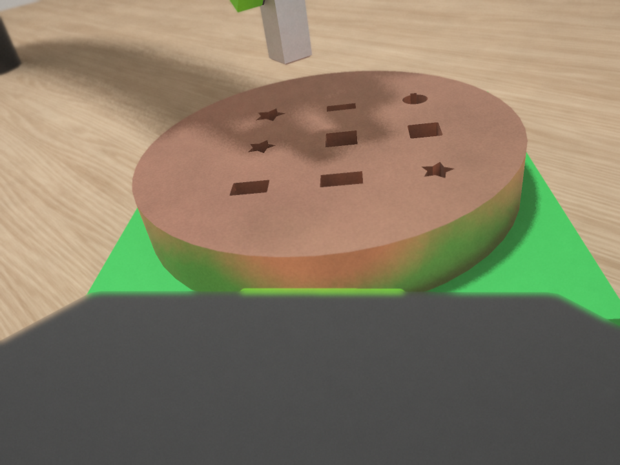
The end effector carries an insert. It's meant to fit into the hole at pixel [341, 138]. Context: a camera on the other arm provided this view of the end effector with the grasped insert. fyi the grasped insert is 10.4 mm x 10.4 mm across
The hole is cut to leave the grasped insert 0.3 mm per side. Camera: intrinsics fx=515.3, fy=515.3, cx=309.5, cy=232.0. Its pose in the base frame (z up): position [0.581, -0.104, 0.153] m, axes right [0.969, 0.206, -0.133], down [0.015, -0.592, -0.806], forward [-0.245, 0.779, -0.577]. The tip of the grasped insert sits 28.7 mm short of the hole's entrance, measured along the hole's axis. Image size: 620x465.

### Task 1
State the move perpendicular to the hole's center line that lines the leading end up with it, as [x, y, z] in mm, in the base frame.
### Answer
[14.2, -1.2, 0.0]

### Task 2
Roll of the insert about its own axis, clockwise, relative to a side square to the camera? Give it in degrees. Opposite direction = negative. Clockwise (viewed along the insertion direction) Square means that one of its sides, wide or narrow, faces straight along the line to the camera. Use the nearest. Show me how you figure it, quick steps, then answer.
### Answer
Across its leading end, its midline runs from (279,62) to (302,54)
Square to the camera, that would run from (277,60) to (304,56)
So it's rolled about 29° counterclockwise
Answer: -29

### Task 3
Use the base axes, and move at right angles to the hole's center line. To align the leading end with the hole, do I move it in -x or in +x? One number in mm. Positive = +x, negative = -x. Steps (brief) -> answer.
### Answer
Move right ≈ 13.4 mm, along [0.97, 0.24, 0.00]
Move away from the camera ≈ -4.6 mm, along [-0.24, 0.97, 0.00]
x: 13.4 × 0.97 + -4.6 × -0.24 = 14.1 mm
Answer: 14.1

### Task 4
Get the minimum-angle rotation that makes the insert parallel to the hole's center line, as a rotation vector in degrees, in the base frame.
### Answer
[0, 0, 0]

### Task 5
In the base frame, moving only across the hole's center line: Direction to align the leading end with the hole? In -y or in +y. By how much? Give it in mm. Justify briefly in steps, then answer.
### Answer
Move right ≈ 13.4 mm, along [0.97, 0.24, 0.00]
Move away from the camera ≈ -4.6 mm, along [-0.24, 0.97, 0.00]
y: 13.4 × 0.24 + -4.6 × 0.97 = -1.2 mm
Answer: -y, 1.2 mm

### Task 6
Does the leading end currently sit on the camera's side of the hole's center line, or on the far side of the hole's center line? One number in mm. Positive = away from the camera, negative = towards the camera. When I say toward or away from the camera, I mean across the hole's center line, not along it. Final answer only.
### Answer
4.6

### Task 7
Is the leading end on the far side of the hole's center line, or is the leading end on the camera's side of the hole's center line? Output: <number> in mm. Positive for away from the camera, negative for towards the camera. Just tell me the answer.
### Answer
4.6

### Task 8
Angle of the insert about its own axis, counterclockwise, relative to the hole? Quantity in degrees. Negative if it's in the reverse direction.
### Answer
36

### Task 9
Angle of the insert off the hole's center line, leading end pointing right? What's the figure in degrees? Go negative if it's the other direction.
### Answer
0
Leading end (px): (290,58)
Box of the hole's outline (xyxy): [325, 130, 357, 147]
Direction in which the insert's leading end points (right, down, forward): [0.13, 0.81, 0.57]
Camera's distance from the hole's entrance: 18.4 cm
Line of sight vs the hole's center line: 64 degrees
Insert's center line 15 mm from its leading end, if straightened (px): (283,10)
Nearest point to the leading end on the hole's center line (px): (332,56)
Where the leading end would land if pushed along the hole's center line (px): (303,138)
